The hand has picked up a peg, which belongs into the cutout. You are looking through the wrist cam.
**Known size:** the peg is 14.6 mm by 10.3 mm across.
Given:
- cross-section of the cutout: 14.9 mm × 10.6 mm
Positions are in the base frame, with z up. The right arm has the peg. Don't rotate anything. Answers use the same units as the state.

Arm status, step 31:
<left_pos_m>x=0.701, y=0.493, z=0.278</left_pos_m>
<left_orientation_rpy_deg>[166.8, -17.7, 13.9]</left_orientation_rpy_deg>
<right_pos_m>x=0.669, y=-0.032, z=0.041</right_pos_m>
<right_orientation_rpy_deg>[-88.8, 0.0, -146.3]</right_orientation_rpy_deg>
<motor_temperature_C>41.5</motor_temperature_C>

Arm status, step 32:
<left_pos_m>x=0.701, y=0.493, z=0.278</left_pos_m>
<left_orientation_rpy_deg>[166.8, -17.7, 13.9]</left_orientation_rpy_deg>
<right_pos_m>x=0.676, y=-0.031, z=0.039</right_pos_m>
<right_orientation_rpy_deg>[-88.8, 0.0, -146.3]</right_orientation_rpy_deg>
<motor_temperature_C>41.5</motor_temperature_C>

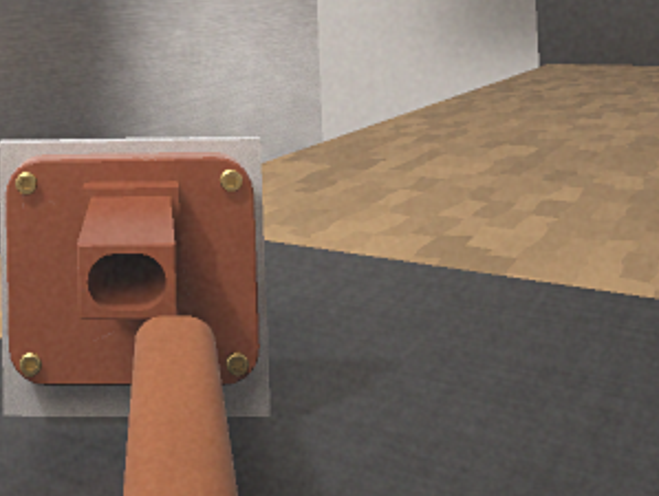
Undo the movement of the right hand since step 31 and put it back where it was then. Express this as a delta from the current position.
x=-0.007, y=-0.001, z=0.002
